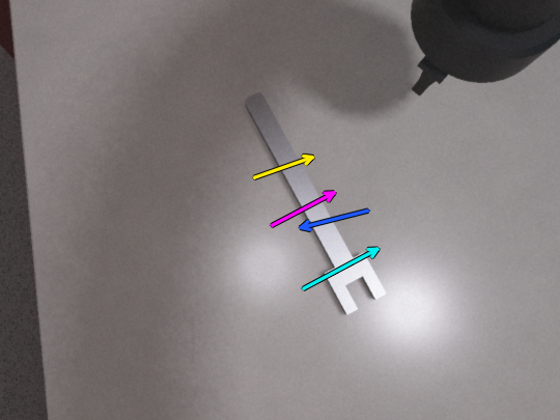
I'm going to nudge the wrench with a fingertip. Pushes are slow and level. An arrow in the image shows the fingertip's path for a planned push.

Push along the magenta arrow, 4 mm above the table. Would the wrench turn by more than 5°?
Yes.
